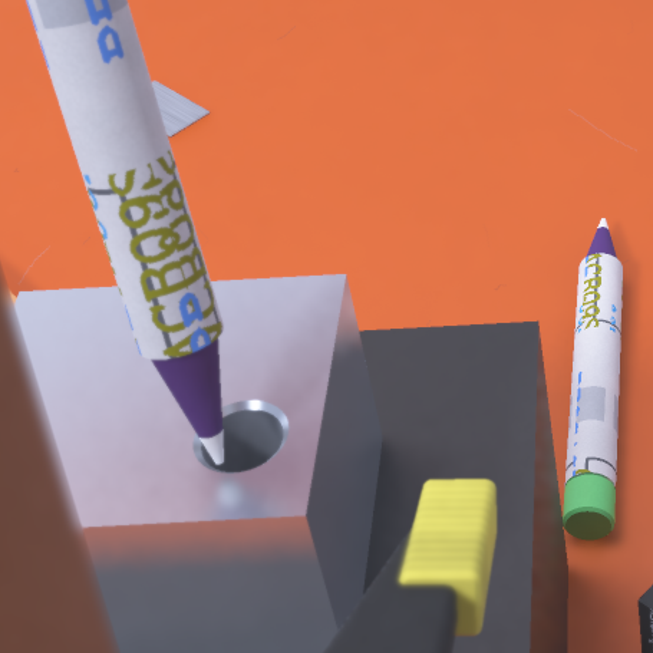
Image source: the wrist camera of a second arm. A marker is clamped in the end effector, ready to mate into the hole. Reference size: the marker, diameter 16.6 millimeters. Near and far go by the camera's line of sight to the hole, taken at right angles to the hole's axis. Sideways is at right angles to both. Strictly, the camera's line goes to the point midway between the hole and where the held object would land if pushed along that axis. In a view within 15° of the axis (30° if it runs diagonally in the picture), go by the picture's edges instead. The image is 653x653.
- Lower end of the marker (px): (219, 462)
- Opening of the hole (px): (241, 435)
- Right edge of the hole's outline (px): (281, 422)
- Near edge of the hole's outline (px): (250, 464)
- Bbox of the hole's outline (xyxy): [199, 405, 282, 467]
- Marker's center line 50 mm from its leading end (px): (150, 239)
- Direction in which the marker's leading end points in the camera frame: [0.17, 0.92, 0.36]
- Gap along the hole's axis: 3 mm
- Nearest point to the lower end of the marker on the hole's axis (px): (238, 426)
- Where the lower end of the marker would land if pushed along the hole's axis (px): (222, 471)
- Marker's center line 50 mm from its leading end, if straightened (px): (161, 281)

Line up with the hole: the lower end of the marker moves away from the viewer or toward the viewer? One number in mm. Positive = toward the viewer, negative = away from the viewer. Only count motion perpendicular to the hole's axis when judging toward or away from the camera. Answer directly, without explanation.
-8

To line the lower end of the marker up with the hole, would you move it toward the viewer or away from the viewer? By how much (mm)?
Away, 8 mm

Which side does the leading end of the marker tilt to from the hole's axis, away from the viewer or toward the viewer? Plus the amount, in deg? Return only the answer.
Toward, 18°

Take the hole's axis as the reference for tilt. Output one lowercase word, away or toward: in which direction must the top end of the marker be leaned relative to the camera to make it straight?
toward
